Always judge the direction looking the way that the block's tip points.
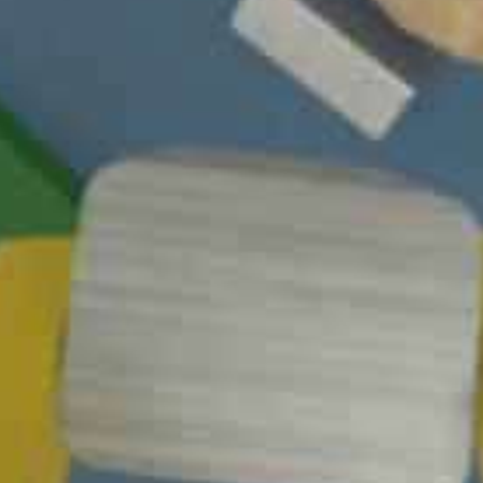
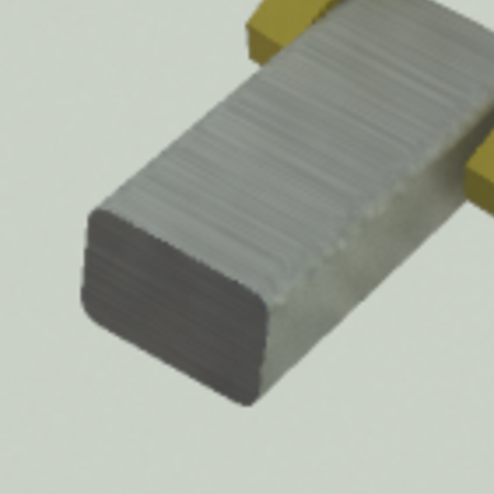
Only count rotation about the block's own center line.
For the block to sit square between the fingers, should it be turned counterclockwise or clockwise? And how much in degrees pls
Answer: Counterclockwise, 7 degrees
